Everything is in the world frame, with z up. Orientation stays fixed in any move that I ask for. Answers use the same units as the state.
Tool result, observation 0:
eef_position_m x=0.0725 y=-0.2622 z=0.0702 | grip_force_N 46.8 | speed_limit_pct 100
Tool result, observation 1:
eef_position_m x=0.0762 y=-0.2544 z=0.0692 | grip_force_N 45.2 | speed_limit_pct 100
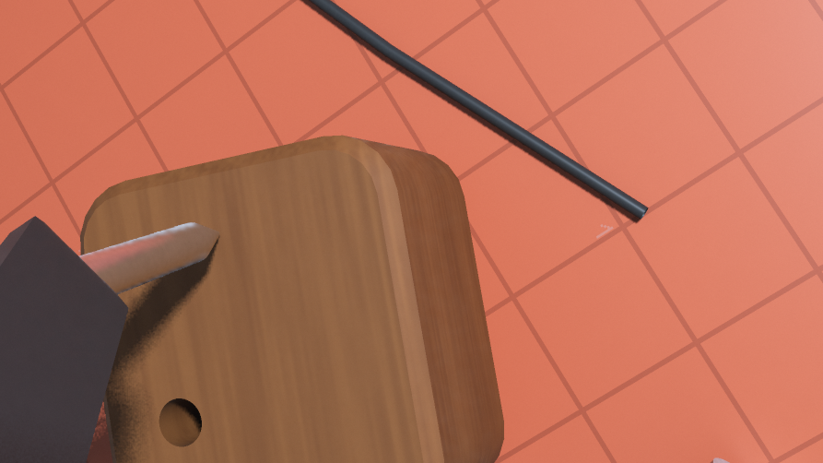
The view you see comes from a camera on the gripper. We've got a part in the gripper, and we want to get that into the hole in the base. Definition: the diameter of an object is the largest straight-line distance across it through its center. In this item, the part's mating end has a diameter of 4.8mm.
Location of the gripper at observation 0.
x=0.0725 y=-0.2622 z=0.0702
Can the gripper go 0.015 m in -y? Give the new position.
x=0.0762 y=-0.2694 z=0.0692
